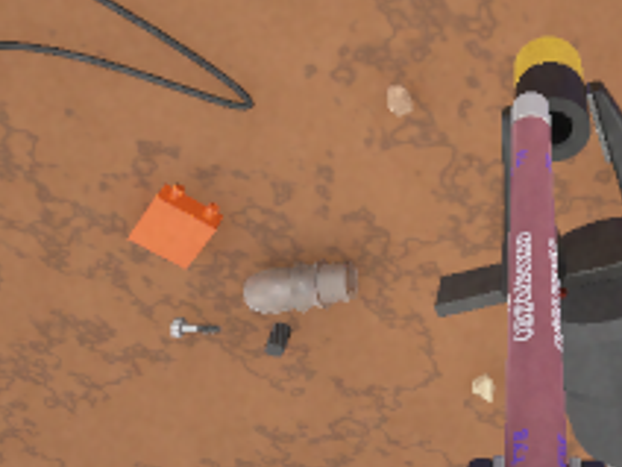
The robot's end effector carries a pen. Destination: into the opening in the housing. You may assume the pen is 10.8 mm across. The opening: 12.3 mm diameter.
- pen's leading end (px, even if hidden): (530, 106)
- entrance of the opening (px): (552, 130)
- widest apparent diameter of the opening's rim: 40 px
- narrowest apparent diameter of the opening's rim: 33 px
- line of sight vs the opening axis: 33 degrees
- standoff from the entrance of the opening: 2.3 mm
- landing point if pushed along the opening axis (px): (530, 102)

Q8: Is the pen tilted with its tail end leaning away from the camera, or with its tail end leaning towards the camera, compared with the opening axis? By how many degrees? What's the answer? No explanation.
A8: away, 1 degree

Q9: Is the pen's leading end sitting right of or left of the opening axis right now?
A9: left

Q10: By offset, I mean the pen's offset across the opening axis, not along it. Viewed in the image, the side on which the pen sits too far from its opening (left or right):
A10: Left

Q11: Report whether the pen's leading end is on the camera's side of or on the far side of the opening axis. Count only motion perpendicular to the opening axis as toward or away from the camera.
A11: camera's side
